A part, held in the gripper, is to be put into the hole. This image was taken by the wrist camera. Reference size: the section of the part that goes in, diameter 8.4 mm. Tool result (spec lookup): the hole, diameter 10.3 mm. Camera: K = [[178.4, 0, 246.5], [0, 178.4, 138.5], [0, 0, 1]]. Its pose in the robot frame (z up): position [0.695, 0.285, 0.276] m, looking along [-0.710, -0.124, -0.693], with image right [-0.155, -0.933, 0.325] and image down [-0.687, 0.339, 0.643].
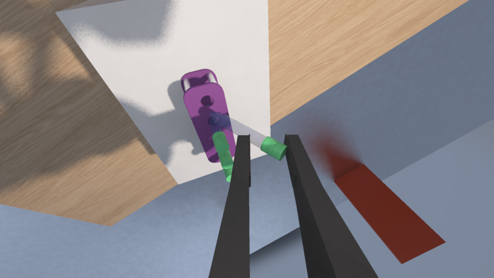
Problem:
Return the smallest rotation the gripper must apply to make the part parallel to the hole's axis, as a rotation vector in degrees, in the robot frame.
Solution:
[-32, 8, 0]
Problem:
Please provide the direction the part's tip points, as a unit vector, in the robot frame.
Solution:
[0.14, 0.53, -0.83]
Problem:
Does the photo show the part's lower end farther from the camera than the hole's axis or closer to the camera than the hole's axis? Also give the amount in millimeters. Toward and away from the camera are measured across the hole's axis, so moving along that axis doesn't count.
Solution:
2.7 mm farther
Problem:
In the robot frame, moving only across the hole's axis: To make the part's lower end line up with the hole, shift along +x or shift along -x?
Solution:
+x
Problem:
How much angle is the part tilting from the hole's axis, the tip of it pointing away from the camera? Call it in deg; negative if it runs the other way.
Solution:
-9
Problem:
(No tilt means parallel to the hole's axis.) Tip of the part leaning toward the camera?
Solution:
Yes
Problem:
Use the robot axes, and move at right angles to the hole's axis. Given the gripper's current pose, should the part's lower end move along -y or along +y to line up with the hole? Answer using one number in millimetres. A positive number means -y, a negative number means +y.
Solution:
0.6
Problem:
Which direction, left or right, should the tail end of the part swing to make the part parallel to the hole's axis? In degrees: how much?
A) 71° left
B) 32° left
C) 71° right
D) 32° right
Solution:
B
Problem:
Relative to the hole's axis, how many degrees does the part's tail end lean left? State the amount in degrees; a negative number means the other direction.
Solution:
-32
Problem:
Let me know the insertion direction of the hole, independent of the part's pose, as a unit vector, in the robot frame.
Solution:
[0.00, 0.00, -1.00]
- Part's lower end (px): (210, 113)
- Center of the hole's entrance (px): (207, 101)
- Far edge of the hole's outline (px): (209, 106)
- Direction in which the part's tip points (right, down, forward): [-0.79, -0.45, 0.41]
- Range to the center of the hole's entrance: 14.5 cm
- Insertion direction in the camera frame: [-0.33, -0.64, 0.69]
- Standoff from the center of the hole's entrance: 12.9 mm
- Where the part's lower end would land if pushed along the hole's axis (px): (207, 104)
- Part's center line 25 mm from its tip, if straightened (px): (218, 134)
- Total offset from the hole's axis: 2.7 mm
